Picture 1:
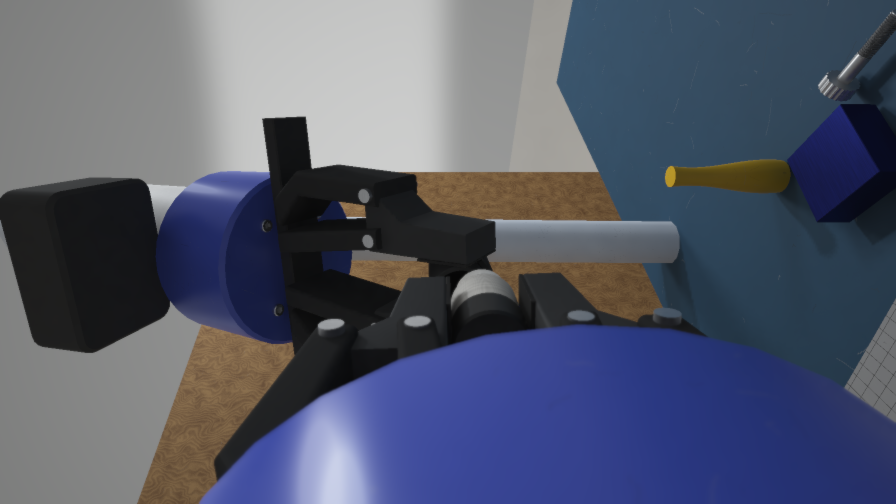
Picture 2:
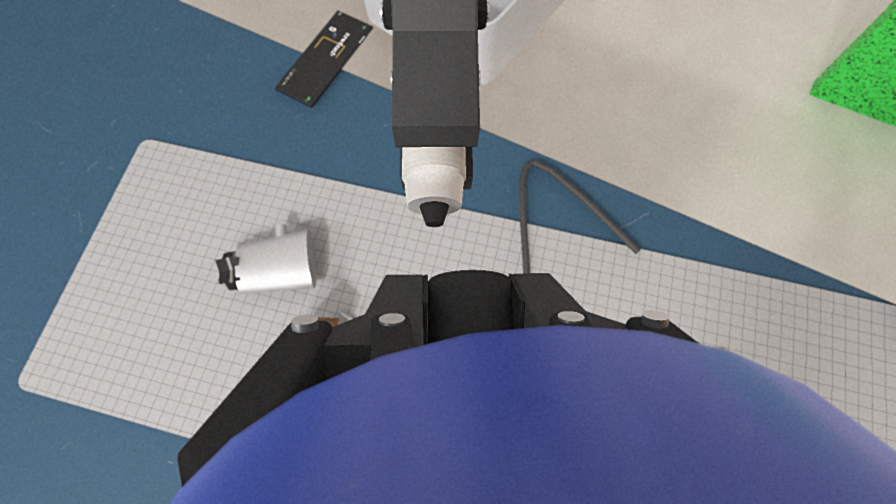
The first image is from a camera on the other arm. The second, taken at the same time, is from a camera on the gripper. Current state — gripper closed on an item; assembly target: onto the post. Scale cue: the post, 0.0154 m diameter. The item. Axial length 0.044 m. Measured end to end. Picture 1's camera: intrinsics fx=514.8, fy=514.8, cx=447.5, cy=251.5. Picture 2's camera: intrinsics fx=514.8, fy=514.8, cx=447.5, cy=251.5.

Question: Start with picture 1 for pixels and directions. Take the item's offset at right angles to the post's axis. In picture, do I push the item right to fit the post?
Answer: Yes
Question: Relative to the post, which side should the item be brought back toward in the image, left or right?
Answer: Right
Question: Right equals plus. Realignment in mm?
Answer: 6.0 mm
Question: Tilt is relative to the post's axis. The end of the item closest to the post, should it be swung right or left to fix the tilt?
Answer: It should be swung left.
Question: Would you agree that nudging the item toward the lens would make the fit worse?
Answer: No
